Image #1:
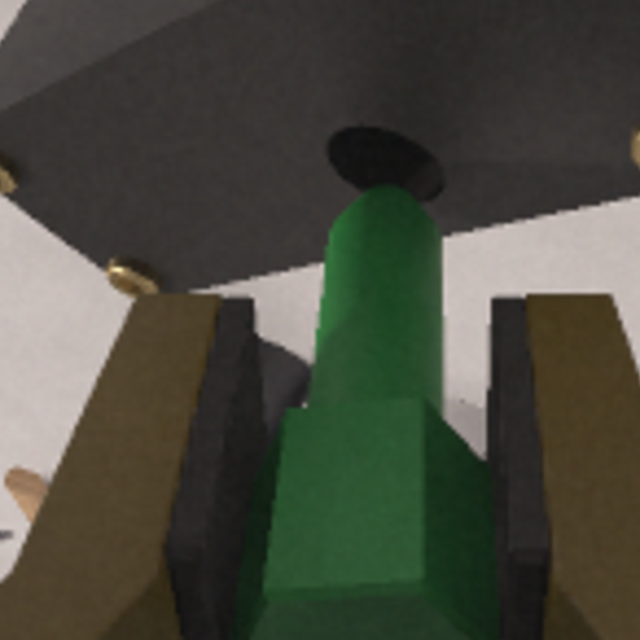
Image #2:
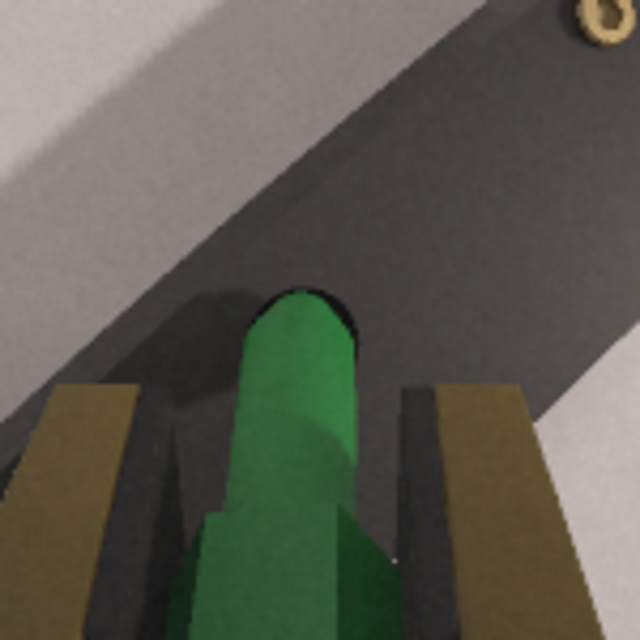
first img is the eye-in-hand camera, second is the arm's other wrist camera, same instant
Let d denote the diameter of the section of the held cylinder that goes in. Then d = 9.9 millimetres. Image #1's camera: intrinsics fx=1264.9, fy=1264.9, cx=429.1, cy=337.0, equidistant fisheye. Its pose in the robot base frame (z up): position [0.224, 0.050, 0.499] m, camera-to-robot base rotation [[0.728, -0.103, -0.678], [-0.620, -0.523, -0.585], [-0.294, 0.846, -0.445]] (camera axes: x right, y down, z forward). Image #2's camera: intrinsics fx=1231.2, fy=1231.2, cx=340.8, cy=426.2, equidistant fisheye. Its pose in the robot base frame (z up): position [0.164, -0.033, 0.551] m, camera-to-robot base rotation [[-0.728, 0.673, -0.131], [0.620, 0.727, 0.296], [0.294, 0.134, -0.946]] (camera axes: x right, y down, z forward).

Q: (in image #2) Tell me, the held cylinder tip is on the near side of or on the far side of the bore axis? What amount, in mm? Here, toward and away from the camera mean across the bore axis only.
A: near side, 1.7 mm

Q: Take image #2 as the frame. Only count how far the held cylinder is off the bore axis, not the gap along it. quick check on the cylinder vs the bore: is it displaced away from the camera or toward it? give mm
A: toward the camera, 1.7 mm

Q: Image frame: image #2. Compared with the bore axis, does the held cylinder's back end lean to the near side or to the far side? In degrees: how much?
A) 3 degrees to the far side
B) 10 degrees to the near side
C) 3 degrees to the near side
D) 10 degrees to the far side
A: B

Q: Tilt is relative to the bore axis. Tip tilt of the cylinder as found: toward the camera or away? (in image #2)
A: As found, the tip is tilted 10° away from the camera.

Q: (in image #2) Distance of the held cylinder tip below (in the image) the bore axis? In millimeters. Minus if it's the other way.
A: -2.3
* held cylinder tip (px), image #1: (387, 213)
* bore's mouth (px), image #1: (385, 166)
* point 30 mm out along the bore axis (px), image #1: (268, 464)
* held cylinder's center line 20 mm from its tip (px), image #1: (379, 342)
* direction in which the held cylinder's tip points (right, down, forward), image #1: [0.00, -0.58, 0.82]
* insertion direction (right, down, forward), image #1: [0.29, -0.85, 0.44]
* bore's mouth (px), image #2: (303, 345)
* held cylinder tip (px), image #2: (300, 319)
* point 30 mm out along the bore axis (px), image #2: (412, 375)
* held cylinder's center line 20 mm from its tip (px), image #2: (294, 446)
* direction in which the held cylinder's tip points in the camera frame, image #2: [0.00, -0.58, 0.82]
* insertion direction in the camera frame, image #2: [-0.29, -0.13, 0.95]
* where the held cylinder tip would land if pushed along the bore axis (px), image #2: (292, 318)
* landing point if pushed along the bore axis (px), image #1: (397, 186)

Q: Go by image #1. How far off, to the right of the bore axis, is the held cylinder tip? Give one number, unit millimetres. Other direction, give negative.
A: +1.7

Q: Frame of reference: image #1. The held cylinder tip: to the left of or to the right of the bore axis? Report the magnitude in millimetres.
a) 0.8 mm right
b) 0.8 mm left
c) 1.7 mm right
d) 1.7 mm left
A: c

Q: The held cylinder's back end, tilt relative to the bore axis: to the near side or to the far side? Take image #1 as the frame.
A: near side

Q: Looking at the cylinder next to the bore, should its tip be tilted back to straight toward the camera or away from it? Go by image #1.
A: Its tip should be tilted back toward the camera.
